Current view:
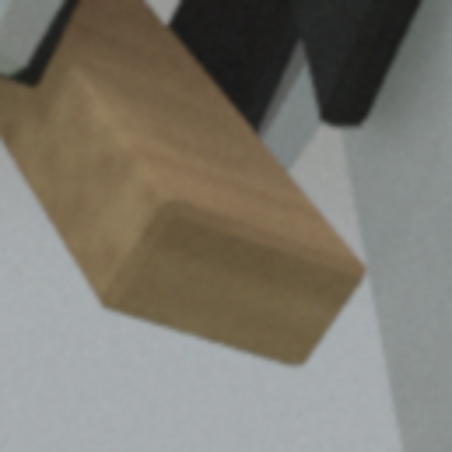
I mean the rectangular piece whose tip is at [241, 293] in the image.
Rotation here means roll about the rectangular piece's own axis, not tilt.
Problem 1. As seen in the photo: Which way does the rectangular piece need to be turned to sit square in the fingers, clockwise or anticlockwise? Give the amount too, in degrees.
Clockwise, 10°

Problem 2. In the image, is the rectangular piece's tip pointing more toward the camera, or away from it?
Toward
